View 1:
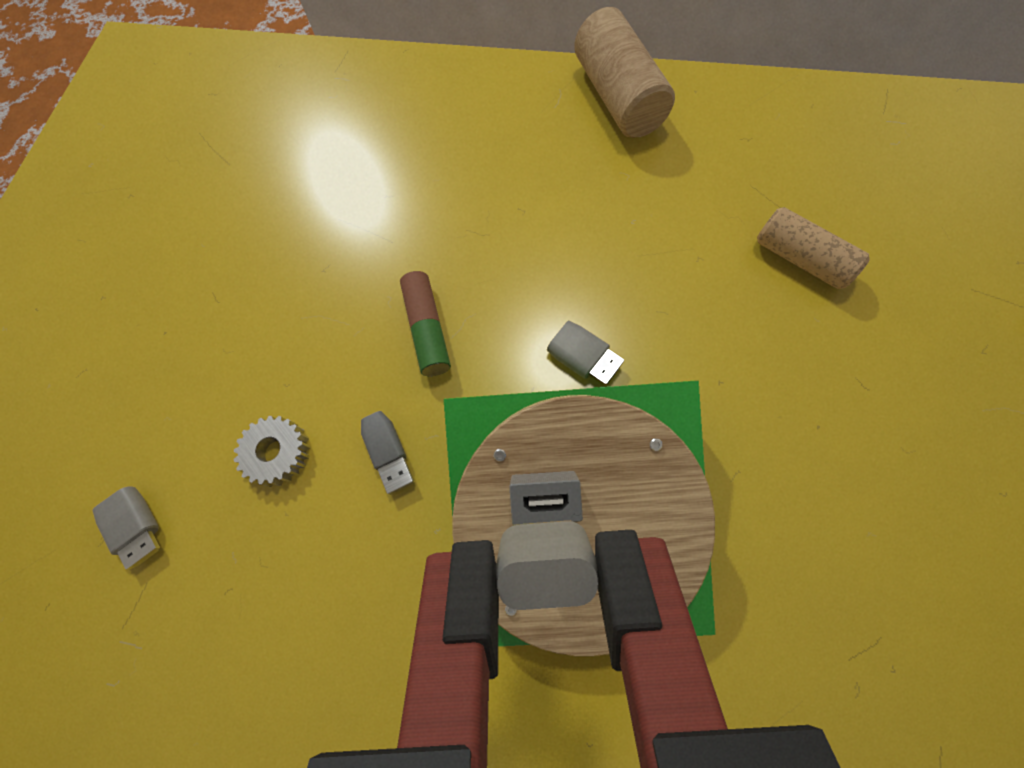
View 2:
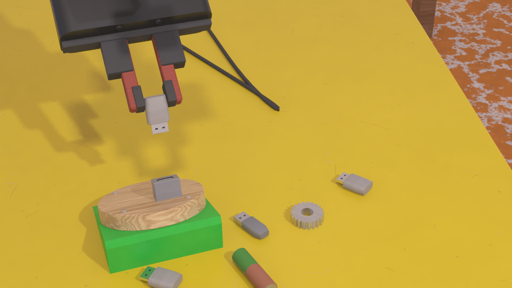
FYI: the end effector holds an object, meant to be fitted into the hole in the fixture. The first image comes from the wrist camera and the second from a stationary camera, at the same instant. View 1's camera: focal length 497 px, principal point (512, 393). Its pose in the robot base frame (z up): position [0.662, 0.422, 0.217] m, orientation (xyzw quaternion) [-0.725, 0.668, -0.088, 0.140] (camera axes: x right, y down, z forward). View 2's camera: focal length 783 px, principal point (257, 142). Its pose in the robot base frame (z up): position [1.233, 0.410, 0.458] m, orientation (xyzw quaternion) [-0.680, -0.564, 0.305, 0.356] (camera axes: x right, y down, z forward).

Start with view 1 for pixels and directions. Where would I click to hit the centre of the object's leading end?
(542, 531)
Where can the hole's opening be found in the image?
(546, 503)
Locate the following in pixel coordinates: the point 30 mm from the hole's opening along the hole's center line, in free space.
(549, 530)
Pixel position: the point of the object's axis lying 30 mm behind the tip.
(547, 580)
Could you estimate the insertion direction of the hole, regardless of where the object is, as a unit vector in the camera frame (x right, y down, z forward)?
[0.04, -0.02, 1.00]
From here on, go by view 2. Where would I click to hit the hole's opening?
(165, 178)
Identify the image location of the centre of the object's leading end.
(160, 132)
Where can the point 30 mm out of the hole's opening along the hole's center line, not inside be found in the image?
(159, 145)
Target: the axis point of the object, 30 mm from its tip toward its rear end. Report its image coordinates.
(154, 98)
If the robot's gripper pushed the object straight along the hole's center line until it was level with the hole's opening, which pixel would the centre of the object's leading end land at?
(167, 179)
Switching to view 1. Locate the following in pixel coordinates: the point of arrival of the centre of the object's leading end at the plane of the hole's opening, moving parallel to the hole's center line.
(539, 492)
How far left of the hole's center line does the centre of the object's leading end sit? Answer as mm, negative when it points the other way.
2
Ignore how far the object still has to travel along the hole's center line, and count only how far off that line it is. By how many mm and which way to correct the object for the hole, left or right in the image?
2 mm right
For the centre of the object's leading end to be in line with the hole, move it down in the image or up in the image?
Down
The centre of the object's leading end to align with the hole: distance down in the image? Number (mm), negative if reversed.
3
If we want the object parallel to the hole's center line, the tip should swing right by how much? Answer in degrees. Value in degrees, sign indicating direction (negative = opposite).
0
